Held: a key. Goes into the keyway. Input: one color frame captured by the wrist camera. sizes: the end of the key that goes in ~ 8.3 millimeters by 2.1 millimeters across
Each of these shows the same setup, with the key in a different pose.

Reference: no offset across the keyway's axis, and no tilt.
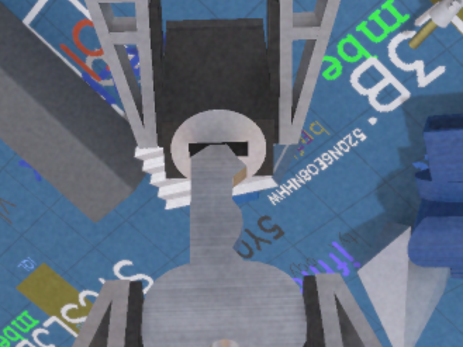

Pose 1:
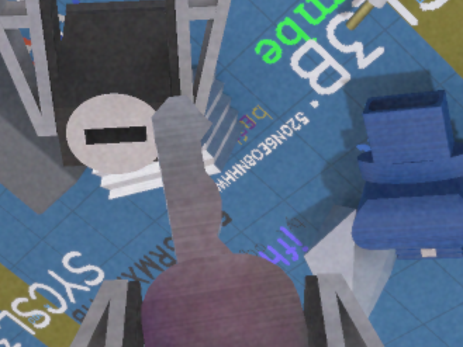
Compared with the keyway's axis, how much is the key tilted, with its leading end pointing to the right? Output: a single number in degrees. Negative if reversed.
-7.6

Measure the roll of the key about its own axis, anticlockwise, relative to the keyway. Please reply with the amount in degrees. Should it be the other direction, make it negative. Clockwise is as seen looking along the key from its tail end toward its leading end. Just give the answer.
0.0

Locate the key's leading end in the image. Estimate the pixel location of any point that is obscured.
(177, 100)

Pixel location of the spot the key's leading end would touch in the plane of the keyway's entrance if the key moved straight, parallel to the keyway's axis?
(177, 95)

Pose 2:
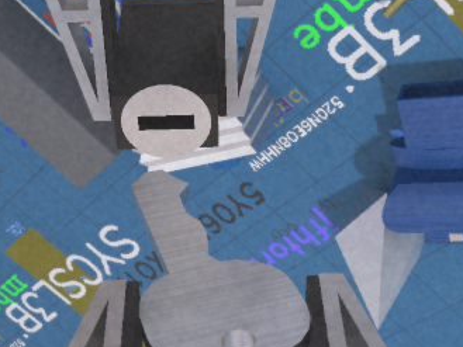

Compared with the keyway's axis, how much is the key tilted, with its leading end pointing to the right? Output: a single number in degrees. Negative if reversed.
-14.9

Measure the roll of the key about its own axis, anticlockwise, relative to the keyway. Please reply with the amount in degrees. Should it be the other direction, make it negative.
-0.3

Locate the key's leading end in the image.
(154, 176)

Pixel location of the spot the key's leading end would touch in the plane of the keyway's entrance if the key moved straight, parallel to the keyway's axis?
(156, 130)

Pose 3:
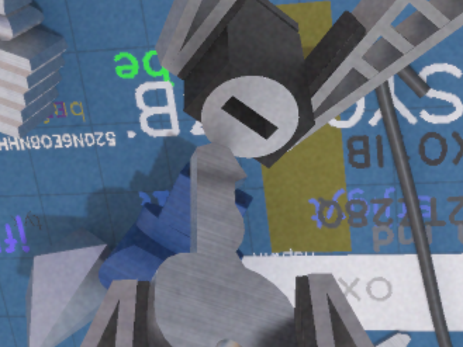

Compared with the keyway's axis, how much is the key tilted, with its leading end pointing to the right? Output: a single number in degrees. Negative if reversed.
0.0

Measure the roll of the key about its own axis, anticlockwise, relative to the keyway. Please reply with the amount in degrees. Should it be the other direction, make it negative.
14.1

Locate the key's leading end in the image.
(219, 150)

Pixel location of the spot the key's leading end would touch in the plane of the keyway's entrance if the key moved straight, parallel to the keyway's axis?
(219, 149)

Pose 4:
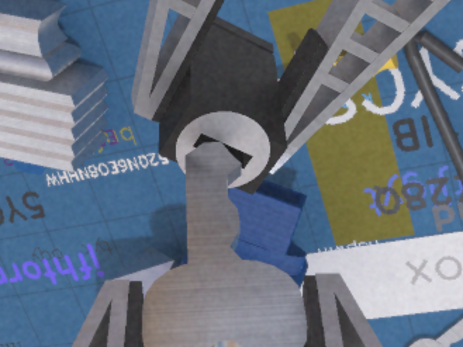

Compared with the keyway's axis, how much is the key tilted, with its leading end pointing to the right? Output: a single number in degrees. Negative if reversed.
-0.9

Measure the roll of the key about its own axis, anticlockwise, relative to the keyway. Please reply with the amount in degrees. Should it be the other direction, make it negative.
30.7

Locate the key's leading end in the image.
(212, 147)

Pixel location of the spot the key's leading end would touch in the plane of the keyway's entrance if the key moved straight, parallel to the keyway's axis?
(212, 145)

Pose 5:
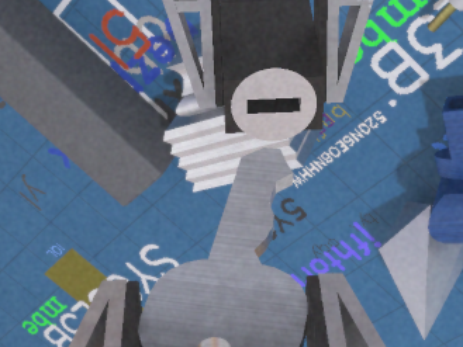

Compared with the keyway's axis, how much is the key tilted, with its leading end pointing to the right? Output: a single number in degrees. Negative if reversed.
12.6

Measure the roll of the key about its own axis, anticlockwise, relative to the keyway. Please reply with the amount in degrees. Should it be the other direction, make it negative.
-0.8

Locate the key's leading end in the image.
(272, 154)

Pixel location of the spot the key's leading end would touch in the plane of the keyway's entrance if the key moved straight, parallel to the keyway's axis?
(265, 90)

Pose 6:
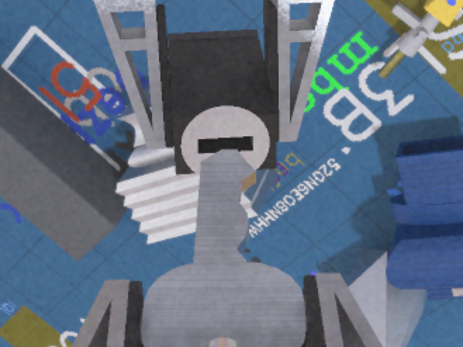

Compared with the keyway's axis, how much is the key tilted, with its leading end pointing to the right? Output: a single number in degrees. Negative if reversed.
5.6

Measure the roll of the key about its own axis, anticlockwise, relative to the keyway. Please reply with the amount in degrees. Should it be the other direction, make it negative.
0.0

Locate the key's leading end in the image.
(229, 155)

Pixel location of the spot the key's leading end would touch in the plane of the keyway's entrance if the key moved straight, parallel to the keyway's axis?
(224, 124)

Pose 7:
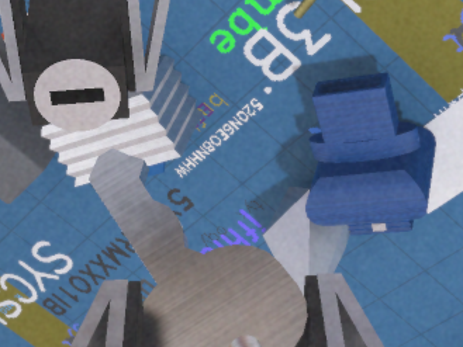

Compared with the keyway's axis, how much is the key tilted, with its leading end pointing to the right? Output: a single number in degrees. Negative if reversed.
-21.6

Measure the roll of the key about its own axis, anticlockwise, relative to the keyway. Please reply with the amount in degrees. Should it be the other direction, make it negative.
17.2

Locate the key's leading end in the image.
(107, 157)

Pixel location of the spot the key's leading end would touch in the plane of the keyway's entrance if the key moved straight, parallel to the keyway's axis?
(105, 69)
